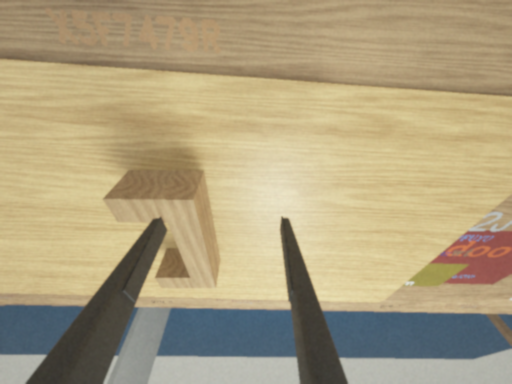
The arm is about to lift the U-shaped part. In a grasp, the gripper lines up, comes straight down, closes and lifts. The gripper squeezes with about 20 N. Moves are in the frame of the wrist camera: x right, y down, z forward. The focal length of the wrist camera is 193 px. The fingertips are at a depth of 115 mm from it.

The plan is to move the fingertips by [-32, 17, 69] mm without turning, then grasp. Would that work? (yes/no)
yes
